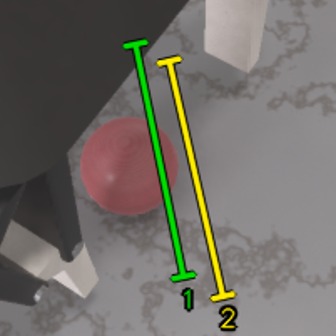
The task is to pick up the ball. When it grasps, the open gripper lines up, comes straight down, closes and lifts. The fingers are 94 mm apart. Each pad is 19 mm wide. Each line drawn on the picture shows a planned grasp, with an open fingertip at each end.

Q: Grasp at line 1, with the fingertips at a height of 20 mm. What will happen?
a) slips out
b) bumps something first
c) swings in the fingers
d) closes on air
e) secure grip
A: e
